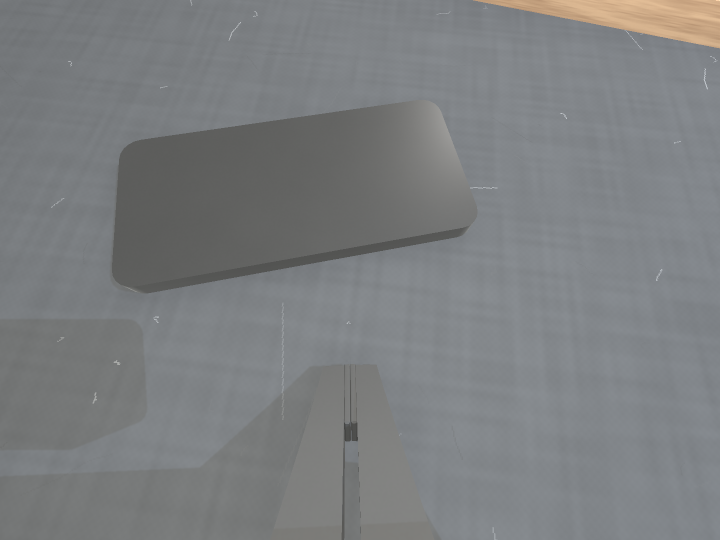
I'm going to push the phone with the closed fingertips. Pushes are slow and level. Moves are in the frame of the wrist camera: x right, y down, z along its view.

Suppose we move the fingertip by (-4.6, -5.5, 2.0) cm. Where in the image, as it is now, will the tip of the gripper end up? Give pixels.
(236, 218)

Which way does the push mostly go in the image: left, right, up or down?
up

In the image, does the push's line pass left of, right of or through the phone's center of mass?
Left of it

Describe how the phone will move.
It slides, and turns clockwise by about 20° (seen from above).

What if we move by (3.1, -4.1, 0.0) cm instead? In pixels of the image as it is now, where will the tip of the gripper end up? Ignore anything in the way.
(440, 250)

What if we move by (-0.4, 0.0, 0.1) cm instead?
(337, 371)
